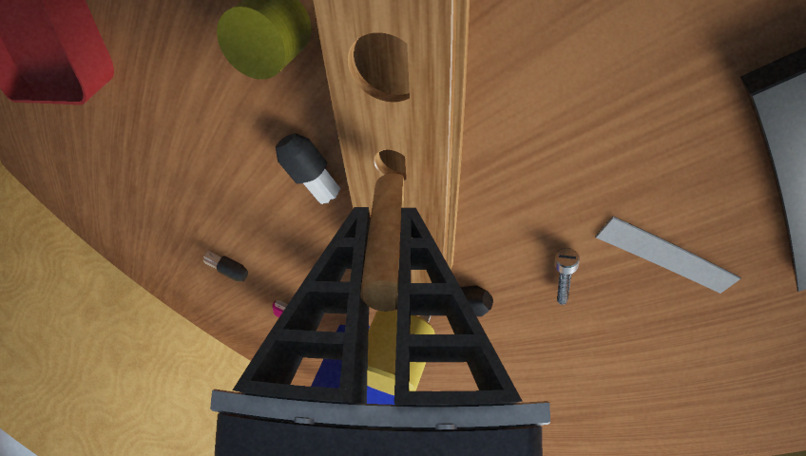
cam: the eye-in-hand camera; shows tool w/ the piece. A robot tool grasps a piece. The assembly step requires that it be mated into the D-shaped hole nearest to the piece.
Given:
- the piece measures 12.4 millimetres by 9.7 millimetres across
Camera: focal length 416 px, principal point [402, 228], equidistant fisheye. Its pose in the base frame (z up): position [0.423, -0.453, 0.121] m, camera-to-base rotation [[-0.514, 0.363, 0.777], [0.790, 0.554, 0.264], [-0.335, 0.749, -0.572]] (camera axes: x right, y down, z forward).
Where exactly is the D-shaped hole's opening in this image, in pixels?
[393, 165]
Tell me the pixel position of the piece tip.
[393, 187]
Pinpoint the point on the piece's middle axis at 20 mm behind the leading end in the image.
[390, 225]
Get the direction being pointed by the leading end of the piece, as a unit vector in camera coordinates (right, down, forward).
[0.03, -0.66, 0.75]
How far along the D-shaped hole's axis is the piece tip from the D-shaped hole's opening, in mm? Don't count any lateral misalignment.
10 mm
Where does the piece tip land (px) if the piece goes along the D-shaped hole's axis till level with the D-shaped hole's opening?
[402, 168]
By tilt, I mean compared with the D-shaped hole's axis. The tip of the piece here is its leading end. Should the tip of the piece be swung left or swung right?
It should be swung right.
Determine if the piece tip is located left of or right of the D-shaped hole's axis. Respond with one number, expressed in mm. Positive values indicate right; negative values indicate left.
3
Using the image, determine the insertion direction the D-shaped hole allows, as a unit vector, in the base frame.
[0.00, 0.00, -1.00]
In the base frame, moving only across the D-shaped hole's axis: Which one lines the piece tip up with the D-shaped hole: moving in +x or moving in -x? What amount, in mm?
2 mm +x
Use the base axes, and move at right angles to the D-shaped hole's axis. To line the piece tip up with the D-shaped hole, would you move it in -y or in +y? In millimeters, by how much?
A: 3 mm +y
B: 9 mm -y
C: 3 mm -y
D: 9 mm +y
C
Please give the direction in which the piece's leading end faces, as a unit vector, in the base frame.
[0.32, -0.15, -0.93]
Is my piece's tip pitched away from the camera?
Yes.
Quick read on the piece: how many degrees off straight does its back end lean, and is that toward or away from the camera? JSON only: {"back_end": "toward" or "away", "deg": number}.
{"back_end": "toward", "deg": 17}
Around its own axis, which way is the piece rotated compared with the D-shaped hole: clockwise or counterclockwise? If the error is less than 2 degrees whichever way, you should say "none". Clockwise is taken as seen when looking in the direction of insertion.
none
